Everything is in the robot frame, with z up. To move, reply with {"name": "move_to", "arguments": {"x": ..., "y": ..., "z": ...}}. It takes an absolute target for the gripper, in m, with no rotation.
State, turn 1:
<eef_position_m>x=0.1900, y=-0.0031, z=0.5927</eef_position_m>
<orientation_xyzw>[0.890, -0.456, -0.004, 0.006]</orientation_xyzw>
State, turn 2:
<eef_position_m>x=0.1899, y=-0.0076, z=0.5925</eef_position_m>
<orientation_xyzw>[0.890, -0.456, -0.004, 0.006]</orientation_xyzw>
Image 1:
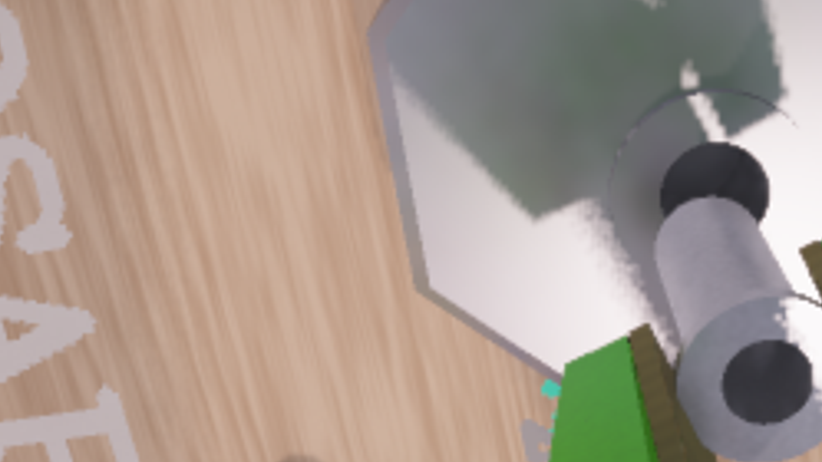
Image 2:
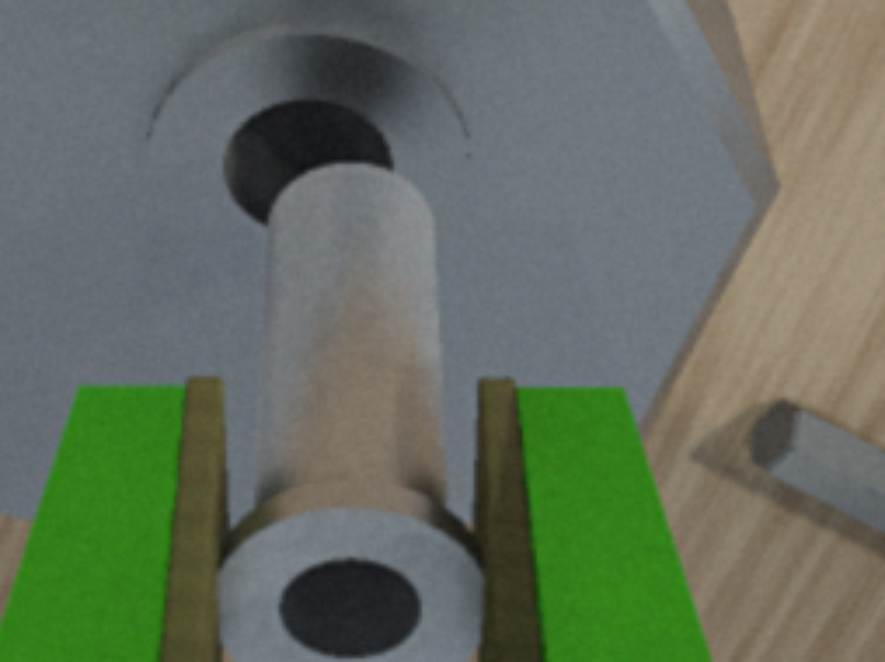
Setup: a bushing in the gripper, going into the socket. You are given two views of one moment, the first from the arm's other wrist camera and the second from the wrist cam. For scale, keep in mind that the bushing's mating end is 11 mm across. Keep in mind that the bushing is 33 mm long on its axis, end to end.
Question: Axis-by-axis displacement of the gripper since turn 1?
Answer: x=-0.0001, y=-0.0045, z=-0.0002
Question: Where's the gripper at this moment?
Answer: x=0.1899, y=-0.0076, z=0.5925
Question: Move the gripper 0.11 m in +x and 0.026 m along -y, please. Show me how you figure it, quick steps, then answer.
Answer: Now at x=0.1899, y=-0.0076, z=0.5925
Move by x=0.1100, y=-0.0260, z=0.0000
x: 0.1899 + 0.1100 = 0.2999
y: -0.0076 - 0.0260 = -0.0336
z: 0.5925 + 0.0000 = 0.5925
So: {"name": "move_to", "arguments": {"x": 0.2999, "y": -0.0336, "z": 0.5925}}
